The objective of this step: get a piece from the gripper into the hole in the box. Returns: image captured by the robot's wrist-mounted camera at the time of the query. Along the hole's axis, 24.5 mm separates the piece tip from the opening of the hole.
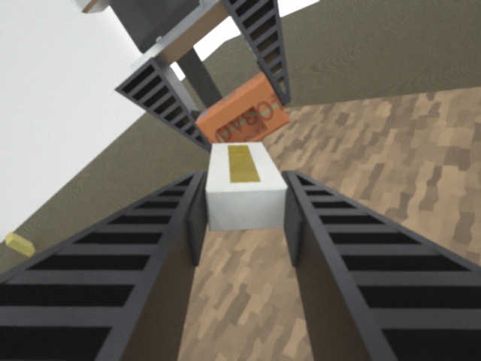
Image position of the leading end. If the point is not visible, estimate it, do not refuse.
[237, 156]
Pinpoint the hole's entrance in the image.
[241, 130]
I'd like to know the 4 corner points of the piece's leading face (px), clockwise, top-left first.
[214, 144], [259, 143], [259, 168], [215, 169]
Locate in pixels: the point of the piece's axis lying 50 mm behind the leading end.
[244, 198]
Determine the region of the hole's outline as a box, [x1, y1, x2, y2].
[215, 105, 268, 152]
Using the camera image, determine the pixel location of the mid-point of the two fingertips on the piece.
[244, 190]
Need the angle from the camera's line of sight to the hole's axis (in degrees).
16.8°
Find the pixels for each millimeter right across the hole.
1.6
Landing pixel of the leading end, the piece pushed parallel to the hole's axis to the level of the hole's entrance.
[237, 141]
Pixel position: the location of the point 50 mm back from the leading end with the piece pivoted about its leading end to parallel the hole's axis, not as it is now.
[235, 210]
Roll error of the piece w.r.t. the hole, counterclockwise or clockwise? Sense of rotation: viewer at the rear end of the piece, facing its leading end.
clockwise
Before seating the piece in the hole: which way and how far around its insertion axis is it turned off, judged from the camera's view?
clockwise 32.6°
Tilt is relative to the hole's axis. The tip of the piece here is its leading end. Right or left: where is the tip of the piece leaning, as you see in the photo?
left
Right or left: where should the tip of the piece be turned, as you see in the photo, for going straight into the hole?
right
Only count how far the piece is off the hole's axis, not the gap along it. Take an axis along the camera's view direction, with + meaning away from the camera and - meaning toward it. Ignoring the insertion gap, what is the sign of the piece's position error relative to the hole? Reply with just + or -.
+
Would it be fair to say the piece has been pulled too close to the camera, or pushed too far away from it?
pushed
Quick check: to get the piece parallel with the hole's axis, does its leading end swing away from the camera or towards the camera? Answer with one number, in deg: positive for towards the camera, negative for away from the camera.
5.7
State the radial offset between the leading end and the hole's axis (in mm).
8 mm
